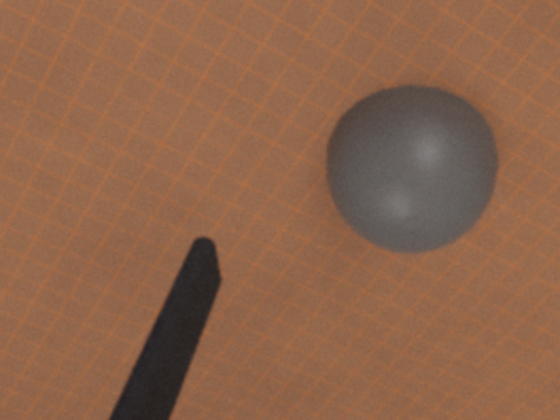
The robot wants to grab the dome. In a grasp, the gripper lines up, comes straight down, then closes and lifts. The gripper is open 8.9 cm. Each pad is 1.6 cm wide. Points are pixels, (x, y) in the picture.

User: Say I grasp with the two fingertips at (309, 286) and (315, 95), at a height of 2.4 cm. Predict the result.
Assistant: The fingers miss it, and close on air.
